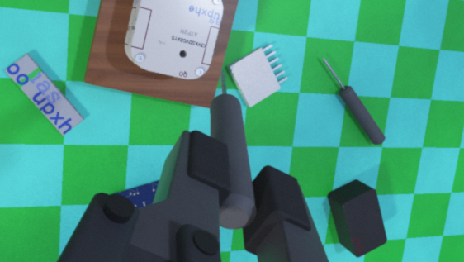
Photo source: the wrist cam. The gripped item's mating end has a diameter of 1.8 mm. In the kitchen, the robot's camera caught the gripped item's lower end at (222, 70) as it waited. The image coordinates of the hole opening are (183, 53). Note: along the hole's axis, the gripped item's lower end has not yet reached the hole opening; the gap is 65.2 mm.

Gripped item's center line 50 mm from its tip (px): (227, 136)
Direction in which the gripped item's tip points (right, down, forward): [0.00, -0.45, 0.89]
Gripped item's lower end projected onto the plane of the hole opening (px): (181, 56)
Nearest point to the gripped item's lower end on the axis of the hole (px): (224, 66)

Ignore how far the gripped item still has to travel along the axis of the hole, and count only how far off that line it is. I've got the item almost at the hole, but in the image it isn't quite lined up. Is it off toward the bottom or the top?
bottom

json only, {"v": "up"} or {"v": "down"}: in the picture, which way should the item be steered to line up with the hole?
{"v": "up"}

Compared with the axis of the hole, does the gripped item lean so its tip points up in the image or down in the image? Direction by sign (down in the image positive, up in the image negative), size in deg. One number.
-21

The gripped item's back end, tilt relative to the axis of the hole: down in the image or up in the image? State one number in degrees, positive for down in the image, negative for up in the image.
21

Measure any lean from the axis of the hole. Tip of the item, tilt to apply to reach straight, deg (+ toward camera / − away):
11°

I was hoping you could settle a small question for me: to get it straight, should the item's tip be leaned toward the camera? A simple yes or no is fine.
Yes
